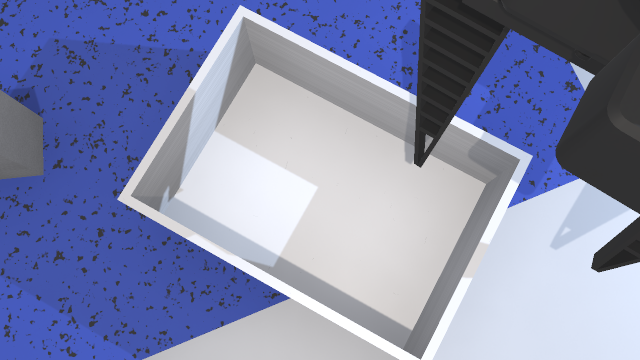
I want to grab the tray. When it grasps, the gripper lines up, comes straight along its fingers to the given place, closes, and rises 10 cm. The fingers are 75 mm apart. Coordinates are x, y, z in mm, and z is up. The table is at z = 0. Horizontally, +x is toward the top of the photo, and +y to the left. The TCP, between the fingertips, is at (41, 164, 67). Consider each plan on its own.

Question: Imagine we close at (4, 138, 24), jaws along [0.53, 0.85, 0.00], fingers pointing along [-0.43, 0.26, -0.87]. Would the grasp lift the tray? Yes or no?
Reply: No

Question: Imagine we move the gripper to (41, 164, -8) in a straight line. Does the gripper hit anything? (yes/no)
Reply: yes

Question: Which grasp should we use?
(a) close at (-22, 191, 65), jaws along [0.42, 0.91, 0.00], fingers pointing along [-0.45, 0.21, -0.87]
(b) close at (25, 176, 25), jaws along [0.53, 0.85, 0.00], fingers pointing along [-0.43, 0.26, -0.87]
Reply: (b)

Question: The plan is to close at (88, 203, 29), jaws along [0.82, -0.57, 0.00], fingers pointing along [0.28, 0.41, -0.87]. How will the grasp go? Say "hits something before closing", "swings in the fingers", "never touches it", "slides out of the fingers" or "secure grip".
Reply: secure grip

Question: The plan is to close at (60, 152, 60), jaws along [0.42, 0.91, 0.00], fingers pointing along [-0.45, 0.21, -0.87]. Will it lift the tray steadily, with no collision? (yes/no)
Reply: no

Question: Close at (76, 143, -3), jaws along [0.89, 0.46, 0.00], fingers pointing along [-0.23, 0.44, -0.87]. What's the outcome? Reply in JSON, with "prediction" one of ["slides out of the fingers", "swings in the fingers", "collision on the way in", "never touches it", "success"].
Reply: {"prediction": "collision on the way in"}

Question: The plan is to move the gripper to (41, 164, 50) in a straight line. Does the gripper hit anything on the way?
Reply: No
